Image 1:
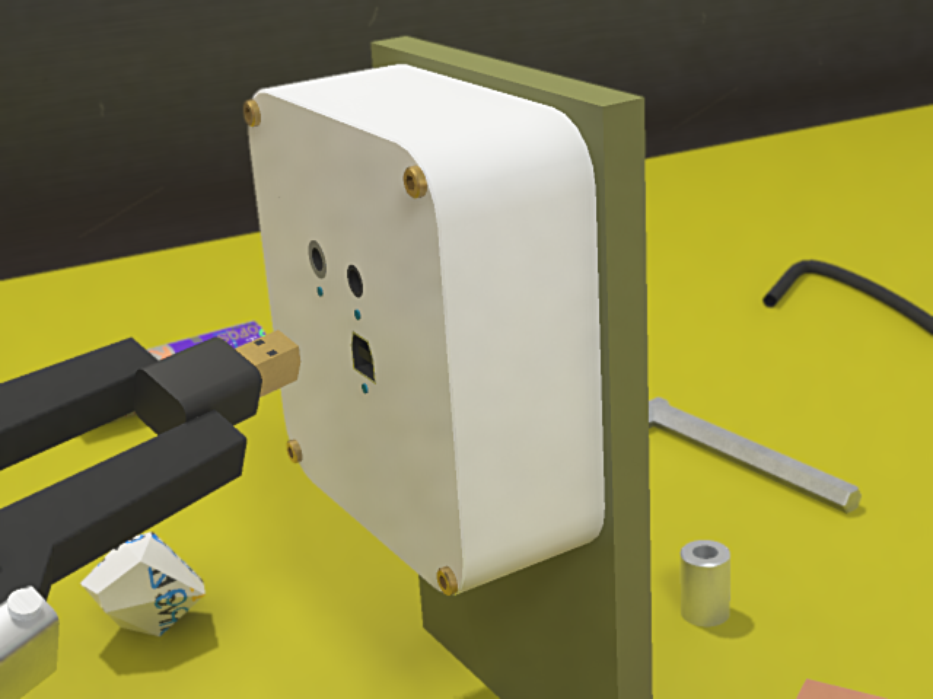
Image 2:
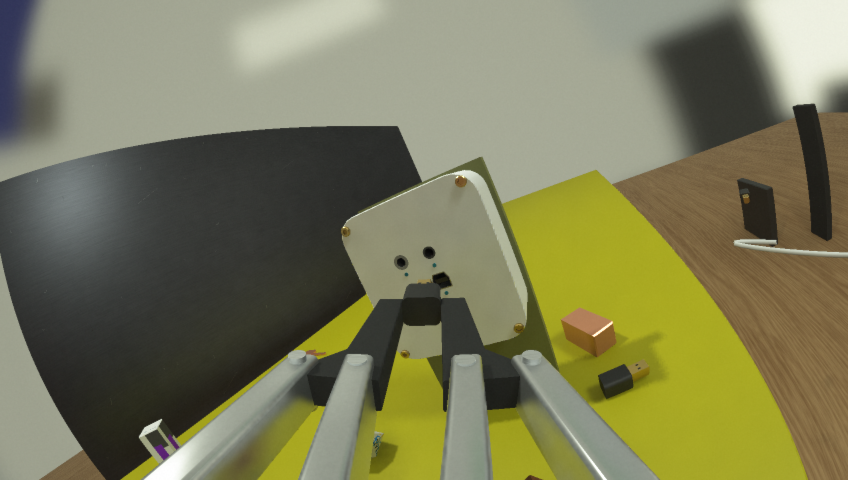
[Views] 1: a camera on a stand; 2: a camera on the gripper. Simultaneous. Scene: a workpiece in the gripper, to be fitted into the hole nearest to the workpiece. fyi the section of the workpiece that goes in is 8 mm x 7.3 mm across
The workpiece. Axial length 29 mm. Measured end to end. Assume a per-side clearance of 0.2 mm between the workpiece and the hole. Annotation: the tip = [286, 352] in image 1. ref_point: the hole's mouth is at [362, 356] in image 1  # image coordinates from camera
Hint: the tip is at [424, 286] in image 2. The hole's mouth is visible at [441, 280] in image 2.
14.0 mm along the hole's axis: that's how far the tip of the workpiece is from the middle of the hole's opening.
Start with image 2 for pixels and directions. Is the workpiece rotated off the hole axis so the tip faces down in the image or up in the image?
Down
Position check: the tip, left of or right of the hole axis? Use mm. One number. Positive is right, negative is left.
-4
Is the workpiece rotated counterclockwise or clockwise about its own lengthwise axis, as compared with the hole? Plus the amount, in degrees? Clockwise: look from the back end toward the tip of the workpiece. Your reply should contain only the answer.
Clockwise, 22°
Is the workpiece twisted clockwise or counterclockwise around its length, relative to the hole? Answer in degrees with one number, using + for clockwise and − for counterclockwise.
22
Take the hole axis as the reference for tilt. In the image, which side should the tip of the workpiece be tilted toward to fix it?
Right
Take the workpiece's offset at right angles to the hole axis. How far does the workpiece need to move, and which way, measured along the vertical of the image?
2 mm toward the bottom
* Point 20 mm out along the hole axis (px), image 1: [265, 384]
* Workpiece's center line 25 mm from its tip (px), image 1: [178, 401]
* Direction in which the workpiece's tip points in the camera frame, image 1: [0.66, -0.34, 0.67]
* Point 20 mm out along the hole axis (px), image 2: [429, 298]
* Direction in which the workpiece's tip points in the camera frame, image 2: [0.03, -0.14, 0.99]
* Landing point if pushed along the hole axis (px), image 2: [433, 275]
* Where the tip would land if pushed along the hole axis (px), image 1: [354, 333]
